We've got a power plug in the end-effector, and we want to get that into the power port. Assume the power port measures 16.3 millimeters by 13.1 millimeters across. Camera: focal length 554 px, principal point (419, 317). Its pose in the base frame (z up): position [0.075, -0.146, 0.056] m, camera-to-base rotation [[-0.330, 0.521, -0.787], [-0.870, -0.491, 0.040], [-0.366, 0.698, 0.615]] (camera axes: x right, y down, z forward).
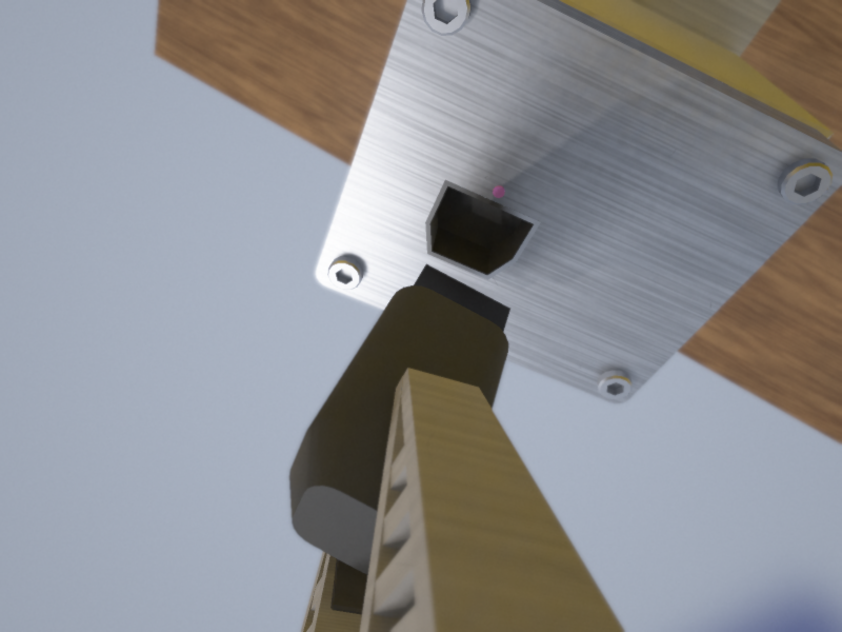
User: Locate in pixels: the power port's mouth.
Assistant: (474, 235)
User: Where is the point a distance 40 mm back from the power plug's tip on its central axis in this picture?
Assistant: (367, 500)
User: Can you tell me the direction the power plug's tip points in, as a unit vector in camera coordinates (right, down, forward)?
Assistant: [0.29, -0.54, 0.79]
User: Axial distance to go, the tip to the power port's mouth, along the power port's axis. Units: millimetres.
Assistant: 12.1 mm
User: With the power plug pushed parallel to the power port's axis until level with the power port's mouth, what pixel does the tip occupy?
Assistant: (460, 273)
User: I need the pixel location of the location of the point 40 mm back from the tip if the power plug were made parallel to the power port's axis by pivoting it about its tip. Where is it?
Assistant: (417, 523)
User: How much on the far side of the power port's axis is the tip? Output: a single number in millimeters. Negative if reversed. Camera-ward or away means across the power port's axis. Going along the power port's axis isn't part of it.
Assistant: 8.3
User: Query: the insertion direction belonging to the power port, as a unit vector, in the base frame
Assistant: [-0.98, 0.20, 0.00]
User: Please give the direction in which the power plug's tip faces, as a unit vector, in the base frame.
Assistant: [-1.00, 0.04, 0.00]
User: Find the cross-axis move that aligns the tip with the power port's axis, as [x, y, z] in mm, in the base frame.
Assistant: [0.2, 0.9, -8.4]
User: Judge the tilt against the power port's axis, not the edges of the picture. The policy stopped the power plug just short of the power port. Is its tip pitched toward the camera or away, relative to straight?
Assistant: Its tip is pitched away from the camera.
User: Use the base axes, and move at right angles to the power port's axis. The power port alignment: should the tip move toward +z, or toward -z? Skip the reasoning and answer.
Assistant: -z
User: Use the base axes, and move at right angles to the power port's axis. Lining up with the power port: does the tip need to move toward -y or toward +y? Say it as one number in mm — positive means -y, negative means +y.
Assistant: -0.9
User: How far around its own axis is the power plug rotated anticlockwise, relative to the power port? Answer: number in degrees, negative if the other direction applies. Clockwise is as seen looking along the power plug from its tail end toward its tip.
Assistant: 0
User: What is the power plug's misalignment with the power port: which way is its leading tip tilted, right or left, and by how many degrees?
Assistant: Right, 9 degrees
